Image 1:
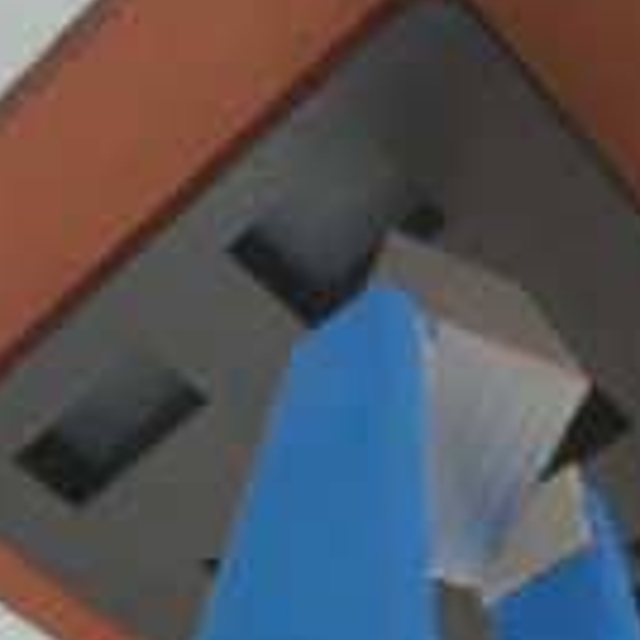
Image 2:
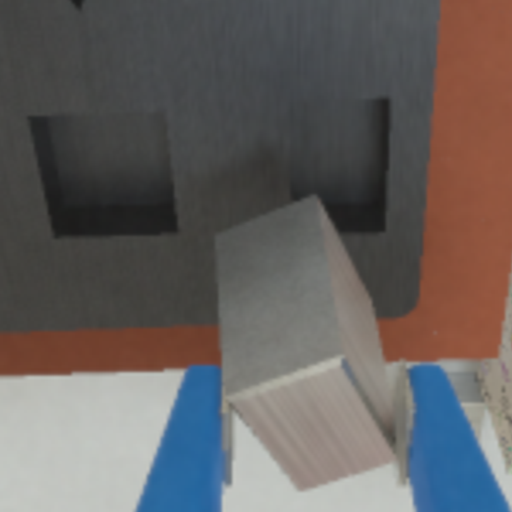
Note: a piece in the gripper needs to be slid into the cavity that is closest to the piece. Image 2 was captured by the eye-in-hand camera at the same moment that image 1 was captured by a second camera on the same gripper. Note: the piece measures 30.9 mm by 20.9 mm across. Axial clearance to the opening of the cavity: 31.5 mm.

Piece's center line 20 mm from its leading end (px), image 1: [431, 396]
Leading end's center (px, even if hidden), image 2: [296, 266]
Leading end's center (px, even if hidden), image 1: [411, 347]
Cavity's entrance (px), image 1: [337, 235]
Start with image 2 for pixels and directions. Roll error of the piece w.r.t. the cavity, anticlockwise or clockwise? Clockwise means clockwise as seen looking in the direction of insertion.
Anticlockwise
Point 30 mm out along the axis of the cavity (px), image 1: [334, 319]
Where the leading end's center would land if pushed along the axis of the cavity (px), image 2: [292, 195]
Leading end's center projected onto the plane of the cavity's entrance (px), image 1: [404, 256]
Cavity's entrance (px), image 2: [339, 170]
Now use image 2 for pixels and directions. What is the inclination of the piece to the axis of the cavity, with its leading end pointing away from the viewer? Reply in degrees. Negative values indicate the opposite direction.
-11
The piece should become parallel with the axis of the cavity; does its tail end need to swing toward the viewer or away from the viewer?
Toward
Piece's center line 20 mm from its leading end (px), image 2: [306, 338]
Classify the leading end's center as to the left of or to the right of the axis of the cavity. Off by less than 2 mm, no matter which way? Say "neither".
Left
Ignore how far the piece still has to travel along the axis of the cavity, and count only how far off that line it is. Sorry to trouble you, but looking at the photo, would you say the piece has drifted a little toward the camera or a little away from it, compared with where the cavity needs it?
away
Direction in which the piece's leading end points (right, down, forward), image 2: [-0.10, -0.77, 0.63]
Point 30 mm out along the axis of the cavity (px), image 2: [349, 235]
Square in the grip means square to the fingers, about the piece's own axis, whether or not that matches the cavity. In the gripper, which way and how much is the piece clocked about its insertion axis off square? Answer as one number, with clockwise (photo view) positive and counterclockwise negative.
-24°
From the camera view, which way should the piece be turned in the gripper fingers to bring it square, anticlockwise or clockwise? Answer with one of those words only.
clockwise
